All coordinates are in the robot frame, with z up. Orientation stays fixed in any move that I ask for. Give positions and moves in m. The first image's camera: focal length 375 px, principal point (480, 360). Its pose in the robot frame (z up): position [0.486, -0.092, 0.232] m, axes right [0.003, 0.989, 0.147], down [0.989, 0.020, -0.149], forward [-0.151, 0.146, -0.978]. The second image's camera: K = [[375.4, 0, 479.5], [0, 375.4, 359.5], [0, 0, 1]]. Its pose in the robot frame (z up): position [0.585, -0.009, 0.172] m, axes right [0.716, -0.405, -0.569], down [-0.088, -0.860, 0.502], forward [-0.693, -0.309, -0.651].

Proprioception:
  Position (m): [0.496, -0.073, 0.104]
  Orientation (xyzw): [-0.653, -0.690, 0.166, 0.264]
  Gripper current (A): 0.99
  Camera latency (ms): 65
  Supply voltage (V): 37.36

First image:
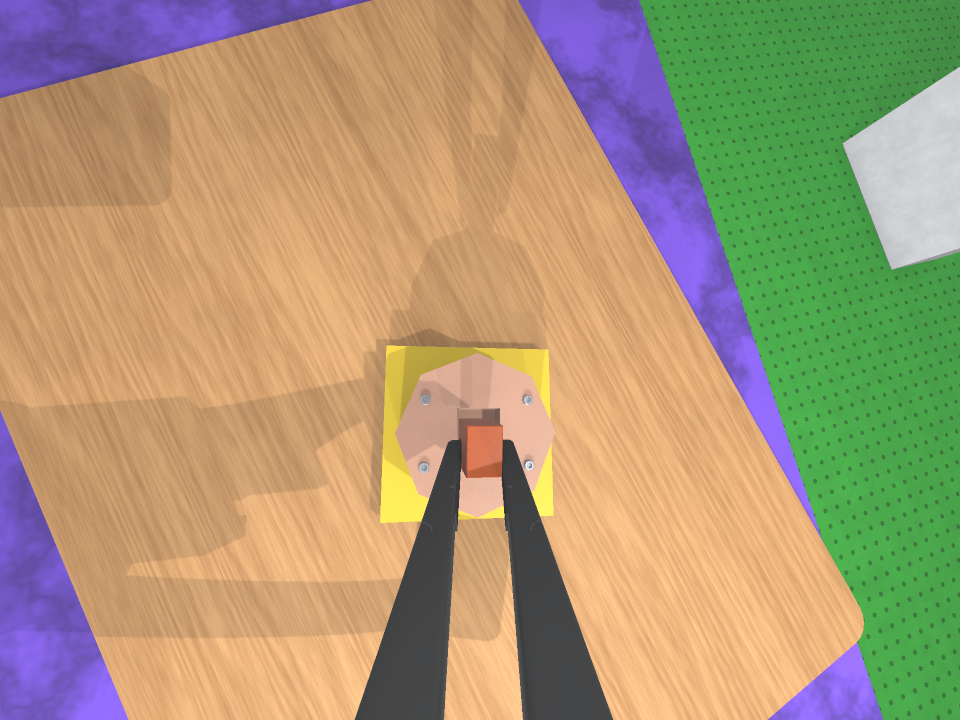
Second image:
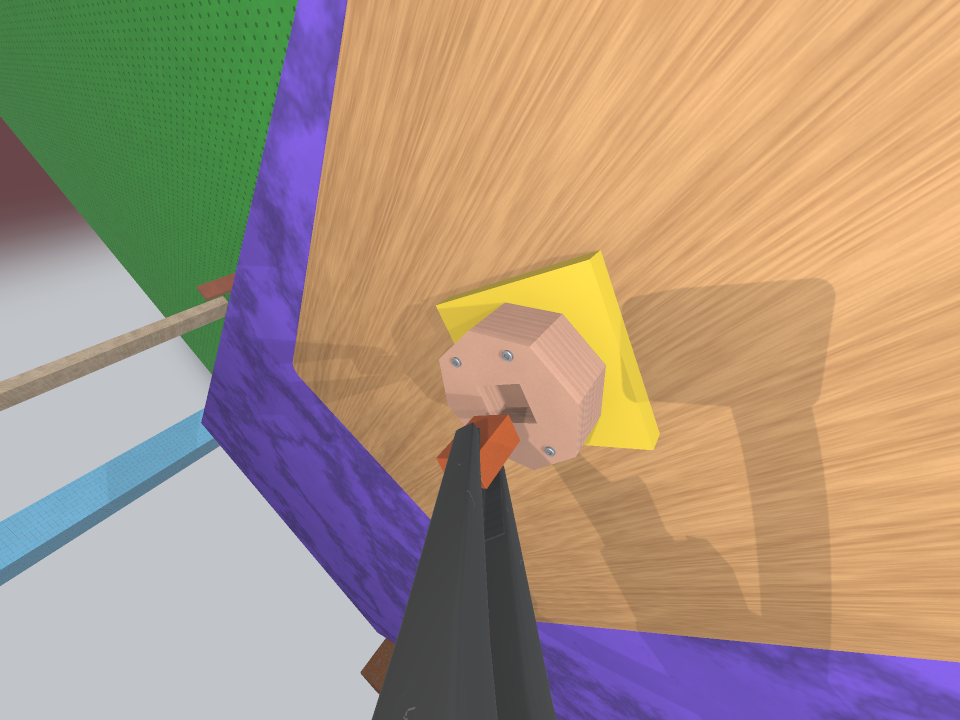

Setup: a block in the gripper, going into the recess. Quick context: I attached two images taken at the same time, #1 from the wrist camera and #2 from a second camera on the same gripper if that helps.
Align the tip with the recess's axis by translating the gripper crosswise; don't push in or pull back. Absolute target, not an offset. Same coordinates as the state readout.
[0.495, -0.070, 0.104]
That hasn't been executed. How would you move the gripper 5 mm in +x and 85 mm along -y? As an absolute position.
[0.501, -0.158, 0.104]
